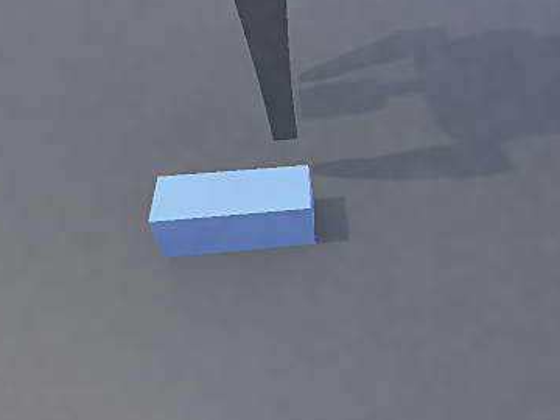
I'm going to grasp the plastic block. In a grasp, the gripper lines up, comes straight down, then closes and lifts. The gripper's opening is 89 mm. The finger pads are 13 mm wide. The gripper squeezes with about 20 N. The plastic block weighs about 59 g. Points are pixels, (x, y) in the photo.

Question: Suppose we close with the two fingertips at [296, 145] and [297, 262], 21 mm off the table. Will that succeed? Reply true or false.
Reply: true
